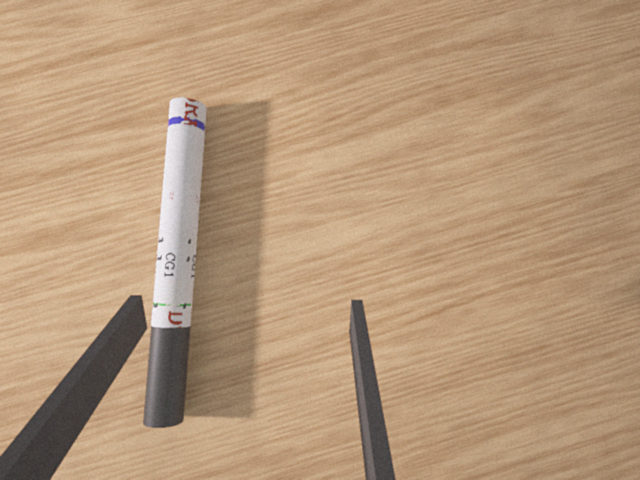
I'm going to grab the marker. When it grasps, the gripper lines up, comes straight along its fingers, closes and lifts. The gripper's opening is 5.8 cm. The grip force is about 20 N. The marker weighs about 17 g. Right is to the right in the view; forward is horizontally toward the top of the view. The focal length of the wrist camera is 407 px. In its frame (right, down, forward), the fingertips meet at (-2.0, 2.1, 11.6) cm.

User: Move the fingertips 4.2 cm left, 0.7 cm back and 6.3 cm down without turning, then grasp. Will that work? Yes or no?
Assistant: Yes

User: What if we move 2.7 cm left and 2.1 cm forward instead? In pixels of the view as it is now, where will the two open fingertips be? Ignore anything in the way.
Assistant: (56, 238) and (257, 242)

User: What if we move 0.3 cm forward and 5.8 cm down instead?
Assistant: (201, 295) and (337, 298)
